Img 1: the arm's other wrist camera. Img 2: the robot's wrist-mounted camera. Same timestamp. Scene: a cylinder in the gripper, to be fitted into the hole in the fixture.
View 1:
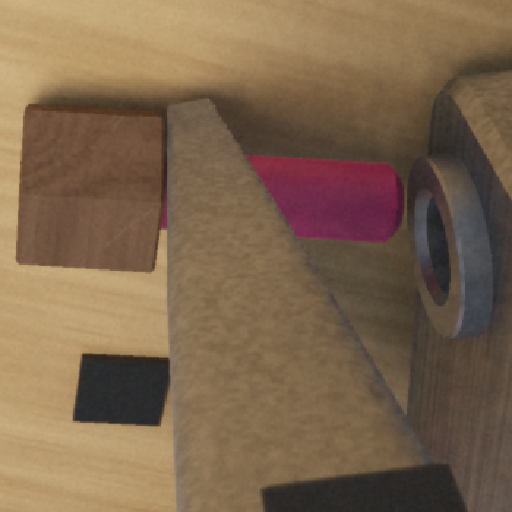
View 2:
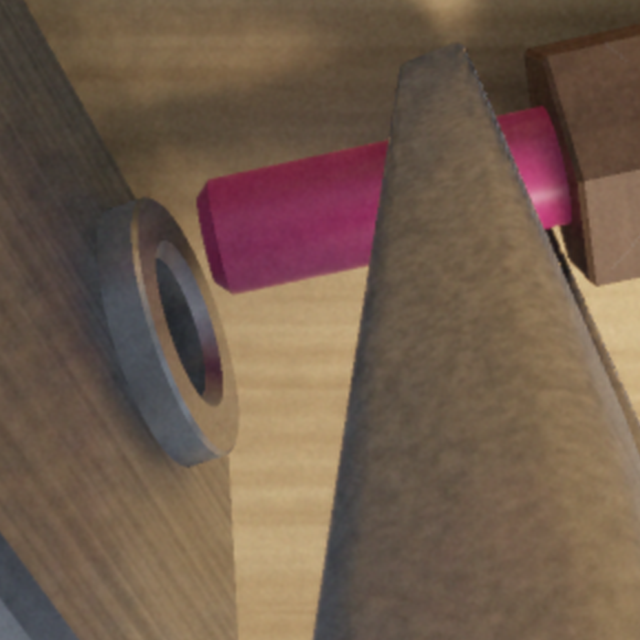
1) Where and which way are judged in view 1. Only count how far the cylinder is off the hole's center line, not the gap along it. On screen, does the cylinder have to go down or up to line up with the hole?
Down
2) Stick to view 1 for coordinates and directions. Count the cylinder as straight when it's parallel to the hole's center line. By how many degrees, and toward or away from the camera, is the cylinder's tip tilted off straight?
4.9 degrees, away from the camera.
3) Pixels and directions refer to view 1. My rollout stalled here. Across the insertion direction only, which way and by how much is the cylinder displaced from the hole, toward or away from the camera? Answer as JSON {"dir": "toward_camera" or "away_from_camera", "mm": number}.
{"dir": "away_from_camera", "mm": 7.8}
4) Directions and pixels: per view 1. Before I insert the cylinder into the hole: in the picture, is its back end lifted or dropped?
Lifted
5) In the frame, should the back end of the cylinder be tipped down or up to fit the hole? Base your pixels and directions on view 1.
down
